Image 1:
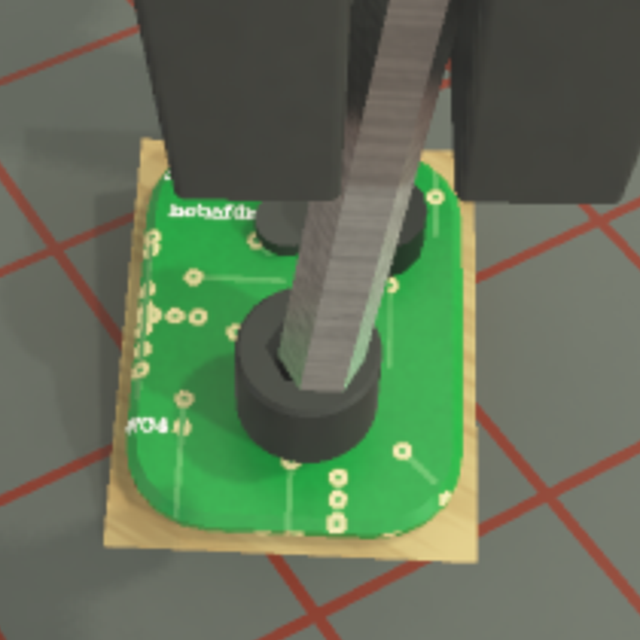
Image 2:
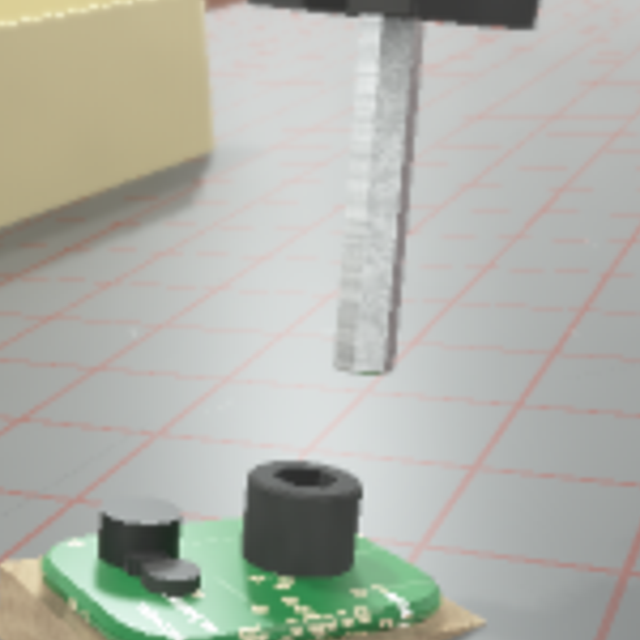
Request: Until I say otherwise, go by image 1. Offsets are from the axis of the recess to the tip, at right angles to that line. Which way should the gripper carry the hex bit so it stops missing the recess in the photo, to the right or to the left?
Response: It should carry it to the left.
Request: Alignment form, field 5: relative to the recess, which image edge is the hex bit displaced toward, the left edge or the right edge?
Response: Right edge
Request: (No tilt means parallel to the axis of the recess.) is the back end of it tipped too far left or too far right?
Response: right
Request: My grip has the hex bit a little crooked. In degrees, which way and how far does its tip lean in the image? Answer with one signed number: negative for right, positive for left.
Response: 5°
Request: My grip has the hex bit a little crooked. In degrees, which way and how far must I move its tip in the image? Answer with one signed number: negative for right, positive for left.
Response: -5°
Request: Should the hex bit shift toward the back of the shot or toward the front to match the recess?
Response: Toward the back
